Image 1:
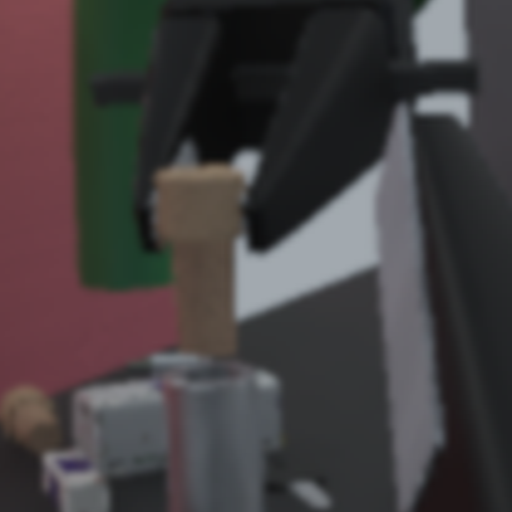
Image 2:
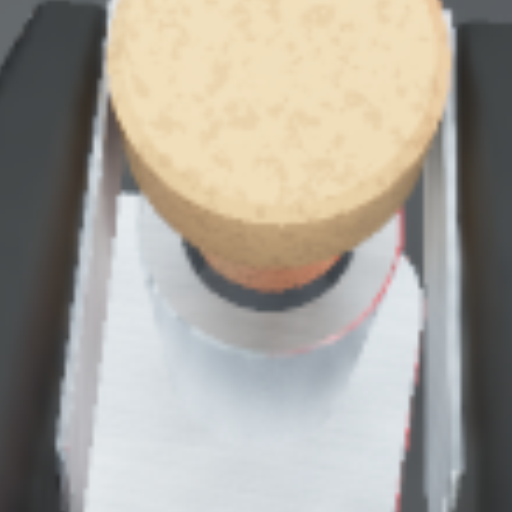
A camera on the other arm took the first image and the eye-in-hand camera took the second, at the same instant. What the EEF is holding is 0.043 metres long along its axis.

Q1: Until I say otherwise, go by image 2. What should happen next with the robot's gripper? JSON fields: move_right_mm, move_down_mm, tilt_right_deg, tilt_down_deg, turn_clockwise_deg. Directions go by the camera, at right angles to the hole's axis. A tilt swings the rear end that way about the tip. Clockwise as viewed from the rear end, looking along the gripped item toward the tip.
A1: {"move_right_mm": -0.1, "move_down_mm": 0.0, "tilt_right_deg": 0, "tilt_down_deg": 0, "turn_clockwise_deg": 0}
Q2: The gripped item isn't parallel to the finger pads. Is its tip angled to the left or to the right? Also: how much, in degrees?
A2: 0°
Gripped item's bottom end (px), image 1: (208, 350)
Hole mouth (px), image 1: (210, 373)
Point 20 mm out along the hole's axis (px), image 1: (205, 291)
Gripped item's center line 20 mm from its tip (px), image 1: (204, 268)
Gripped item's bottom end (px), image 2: (271, 208)
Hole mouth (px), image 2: (269, 222)
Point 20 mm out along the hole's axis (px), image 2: (274, 166)
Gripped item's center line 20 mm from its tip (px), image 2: (274, 147)
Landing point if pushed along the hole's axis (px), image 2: (270, 222)
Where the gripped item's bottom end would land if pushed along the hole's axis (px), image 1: (209, 373)
